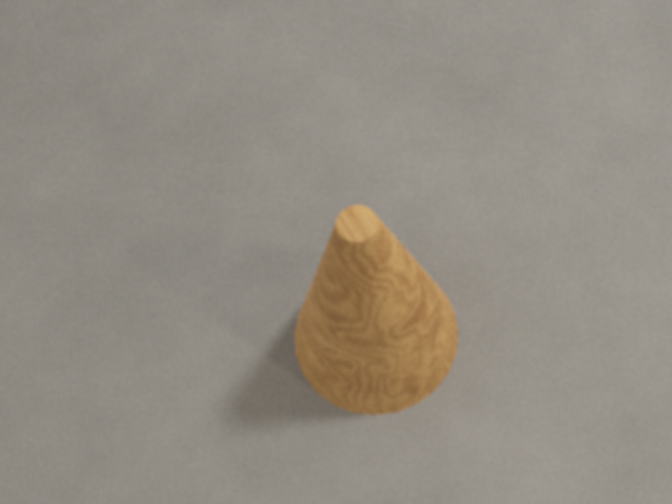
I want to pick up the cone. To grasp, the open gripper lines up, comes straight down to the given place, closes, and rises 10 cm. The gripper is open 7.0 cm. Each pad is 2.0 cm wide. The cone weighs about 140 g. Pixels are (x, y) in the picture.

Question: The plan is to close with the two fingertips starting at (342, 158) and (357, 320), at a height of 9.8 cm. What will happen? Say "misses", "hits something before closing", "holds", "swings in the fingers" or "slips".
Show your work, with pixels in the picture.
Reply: Way in: clear.
The fingers overlap it by 1.9 cm from their tips.
Width at the pads: 2.4 cm
Once gripped, the pads press on it about 15° from head-on.
Weight: about 140 g
Center of mass: (371, 307), 0.3 cm horizontally from the middle of where it's gripped
The pads can hold that.
Answer: holds
